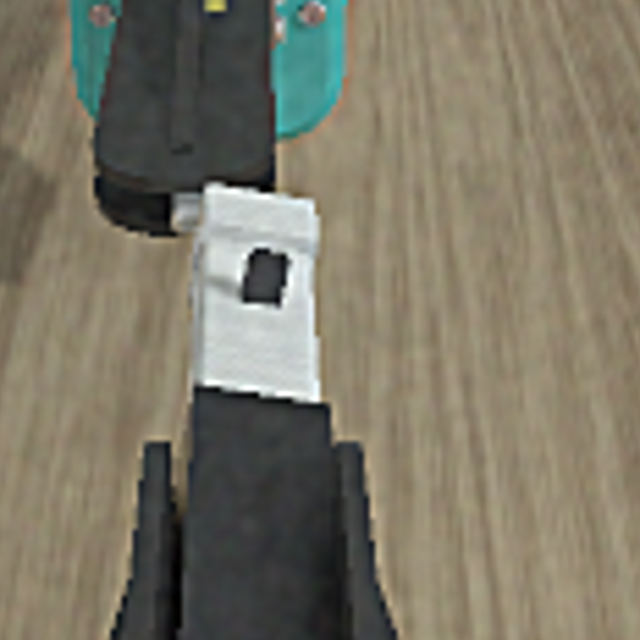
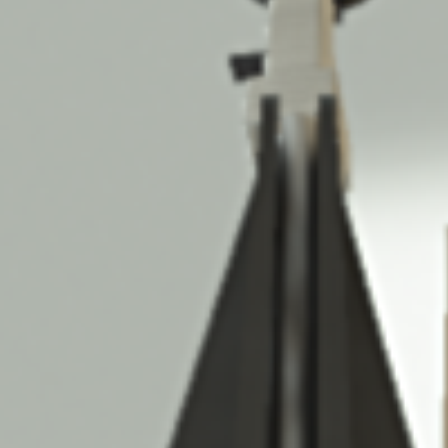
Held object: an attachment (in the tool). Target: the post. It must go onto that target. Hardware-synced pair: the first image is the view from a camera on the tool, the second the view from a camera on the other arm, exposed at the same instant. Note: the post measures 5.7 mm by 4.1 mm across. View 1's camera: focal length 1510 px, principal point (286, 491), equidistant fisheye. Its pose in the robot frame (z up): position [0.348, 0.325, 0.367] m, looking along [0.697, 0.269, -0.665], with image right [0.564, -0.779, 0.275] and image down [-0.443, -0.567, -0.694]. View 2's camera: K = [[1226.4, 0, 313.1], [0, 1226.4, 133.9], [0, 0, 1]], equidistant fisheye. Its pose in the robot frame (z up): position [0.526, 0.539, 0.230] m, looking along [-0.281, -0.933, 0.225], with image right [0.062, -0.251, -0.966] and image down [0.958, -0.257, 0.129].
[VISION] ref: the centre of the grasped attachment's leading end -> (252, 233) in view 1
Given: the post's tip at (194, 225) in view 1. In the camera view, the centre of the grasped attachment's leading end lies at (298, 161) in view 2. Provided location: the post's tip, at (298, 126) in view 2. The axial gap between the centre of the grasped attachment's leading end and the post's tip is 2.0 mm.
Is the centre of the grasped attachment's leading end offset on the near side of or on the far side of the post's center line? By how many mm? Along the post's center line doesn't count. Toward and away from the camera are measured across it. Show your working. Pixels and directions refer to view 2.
View 2: leading end at (298, 161), post at (298, 126)
View 1: leading end at (252, 233), post at (194, 225)
Let g be the gap along the axis, d the offset away from view 2's camera, and s the offset to the right in view 2
s ≈ 0.0 mm
In view 2 it looks -4.3 mm out along the axis: 0.61 g - 0.79 d = -4.3
In view 1 it looks 7.0 mm across the axis (right is positive): 1.0 d + 0.08 s = 7.0
Solving: g = 2.0 mm, d = 7.0 mm
Final answer: far side, 7.0 mm
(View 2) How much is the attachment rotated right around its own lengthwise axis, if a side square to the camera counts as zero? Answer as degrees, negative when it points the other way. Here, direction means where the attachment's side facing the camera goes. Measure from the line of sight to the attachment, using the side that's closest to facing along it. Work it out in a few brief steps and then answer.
Across its leading end, its midline runs from (252, 166) to (344, 155)
Square to the camera, that would run from (251, 159) to (345, 162)
So it's rolled about 12° left
Final answer: -12
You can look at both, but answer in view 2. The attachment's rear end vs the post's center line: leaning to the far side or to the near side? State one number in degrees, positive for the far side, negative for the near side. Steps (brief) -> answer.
Leading end at (298, 161)
30 mm back along its center line: (302, 30)
If it were straight, that would be at (300, 30)
The difference has a component of 0.1 px to the far side
At about 5.76 px/mm, that's 0.1 / 5.76 = 0.0 mm
Its rear end leans asin(0.0 / 30) = 0° that way
Final answer: 0
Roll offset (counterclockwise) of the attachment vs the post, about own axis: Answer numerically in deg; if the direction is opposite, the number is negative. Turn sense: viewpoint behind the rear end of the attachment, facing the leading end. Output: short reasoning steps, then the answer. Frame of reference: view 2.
Across its leading end, its midline runs from (252, 166) to (344, 155)
Matched to the post, that would run from (251, 159) to (345, 162)
So it's rolled about 11° clockwise
Final answer: -11
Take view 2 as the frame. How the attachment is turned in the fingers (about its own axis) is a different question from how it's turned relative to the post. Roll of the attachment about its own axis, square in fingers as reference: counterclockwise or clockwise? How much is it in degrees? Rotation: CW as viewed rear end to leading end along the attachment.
clockwise, 11°
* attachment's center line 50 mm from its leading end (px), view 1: (252, 493)
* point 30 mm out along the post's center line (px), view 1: (185, 360)
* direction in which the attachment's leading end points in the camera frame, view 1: [-0.02, -0.63, 0.78]
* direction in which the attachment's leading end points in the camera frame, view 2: [-0.01, 0.61, -0.79]
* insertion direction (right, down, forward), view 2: [0.00, 0.62, -0.79]
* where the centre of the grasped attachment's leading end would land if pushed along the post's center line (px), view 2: (297, 171)
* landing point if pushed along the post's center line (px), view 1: (252, 225)
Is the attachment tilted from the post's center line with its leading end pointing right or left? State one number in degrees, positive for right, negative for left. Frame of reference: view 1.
0
